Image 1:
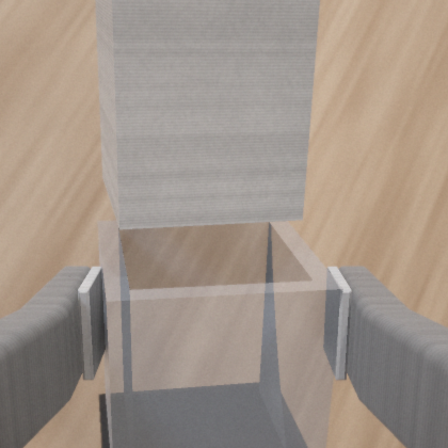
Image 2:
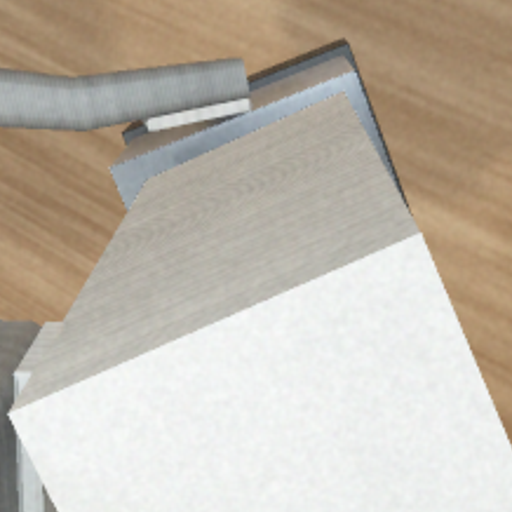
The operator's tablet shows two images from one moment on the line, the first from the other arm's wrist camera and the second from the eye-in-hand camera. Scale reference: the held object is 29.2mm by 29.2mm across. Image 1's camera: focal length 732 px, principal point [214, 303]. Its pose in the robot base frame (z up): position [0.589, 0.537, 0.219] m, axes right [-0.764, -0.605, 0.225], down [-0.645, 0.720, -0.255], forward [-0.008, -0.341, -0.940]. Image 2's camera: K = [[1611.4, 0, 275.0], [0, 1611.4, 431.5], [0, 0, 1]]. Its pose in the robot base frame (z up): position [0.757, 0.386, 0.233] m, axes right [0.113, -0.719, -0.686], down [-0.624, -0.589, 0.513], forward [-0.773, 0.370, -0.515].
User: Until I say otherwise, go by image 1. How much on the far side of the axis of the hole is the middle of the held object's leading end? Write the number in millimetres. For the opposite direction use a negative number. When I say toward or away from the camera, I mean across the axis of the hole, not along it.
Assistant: 2

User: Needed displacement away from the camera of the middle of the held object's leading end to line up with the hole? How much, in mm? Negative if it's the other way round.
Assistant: -2

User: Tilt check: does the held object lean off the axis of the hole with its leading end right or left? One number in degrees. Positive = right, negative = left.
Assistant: 0

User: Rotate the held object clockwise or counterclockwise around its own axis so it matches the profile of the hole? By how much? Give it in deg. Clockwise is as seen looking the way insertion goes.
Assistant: 3 degrees clockwise

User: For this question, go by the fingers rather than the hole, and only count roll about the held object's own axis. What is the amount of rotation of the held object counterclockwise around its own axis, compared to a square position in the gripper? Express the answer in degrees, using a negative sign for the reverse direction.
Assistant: 25

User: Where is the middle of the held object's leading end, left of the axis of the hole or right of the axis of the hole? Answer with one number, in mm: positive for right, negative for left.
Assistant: -2

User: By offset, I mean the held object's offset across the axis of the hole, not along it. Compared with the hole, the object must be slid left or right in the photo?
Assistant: Right

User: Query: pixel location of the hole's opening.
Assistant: [207, 251]

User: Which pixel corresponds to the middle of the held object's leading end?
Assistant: [194, 197]

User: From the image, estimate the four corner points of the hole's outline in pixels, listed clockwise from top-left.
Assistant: [118, 226], [268, 221], [313, 280], [129, 289]

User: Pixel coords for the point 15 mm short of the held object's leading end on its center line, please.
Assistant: [196, 109]

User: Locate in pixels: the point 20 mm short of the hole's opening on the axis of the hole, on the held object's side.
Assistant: [210, 138]

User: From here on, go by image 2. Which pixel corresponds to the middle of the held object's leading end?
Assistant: [288, 233]

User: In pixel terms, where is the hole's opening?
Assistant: [279, 241]

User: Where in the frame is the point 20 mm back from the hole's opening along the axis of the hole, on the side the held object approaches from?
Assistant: [279, 267]

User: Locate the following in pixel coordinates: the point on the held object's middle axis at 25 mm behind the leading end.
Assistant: [289, 266]

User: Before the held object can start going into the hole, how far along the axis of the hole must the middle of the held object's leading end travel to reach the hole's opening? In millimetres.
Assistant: 9 mm

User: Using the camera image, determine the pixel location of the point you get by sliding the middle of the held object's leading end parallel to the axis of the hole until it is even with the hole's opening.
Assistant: [287, 223]

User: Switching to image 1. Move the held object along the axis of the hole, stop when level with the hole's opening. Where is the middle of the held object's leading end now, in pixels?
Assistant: [194, 247]
